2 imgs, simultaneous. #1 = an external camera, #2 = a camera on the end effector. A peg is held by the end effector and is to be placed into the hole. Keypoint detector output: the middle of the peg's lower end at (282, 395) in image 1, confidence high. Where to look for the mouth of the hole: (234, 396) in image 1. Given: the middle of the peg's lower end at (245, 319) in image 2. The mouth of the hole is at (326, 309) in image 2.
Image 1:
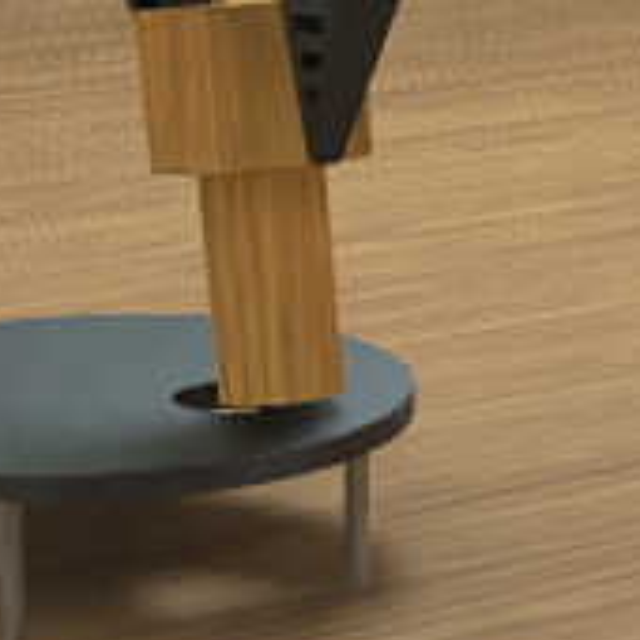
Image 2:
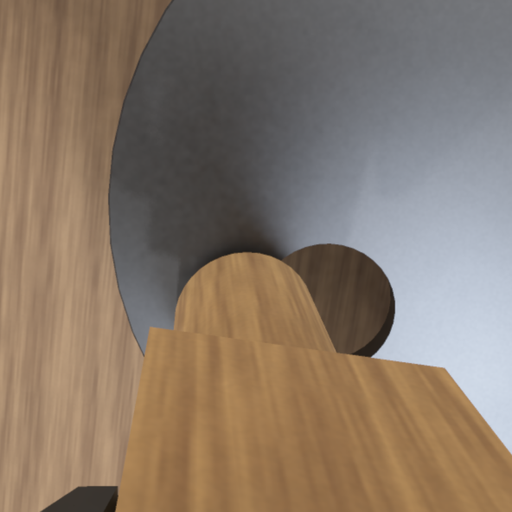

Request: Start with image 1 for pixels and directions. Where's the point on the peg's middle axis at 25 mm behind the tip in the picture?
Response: (270, 267)
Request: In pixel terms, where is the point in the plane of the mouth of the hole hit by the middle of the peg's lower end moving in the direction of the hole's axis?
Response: (282, 408)
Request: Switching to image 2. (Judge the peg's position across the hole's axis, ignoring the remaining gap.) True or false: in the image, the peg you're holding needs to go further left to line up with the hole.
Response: False
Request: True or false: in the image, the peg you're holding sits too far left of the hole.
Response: True
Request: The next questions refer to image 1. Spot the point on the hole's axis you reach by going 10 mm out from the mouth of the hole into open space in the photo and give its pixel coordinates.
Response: (232, 346)
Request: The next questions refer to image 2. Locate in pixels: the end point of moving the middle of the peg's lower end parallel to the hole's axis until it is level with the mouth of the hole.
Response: (246, 313)
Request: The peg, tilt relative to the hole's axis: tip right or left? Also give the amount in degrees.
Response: 7° left
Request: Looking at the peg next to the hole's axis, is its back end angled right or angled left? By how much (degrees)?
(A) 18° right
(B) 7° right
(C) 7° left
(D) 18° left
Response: B
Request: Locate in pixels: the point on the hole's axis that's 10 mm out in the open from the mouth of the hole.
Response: (330, 332)
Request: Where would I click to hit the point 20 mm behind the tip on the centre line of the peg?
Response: (254, 373)
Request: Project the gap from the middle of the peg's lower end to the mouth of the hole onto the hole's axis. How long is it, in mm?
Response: 2.8 mm
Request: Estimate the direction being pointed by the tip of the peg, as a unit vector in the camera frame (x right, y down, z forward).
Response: [-0.13, -0.19, 0.97]
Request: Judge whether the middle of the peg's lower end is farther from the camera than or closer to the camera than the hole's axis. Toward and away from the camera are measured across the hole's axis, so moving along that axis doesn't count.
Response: Farther
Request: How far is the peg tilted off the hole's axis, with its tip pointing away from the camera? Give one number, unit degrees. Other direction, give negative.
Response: 0
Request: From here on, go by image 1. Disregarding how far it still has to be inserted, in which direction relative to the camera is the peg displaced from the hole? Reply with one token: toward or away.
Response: toward
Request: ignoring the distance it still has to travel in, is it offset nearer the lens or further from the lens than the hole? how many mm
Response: nearer the lens, 11.4 mm
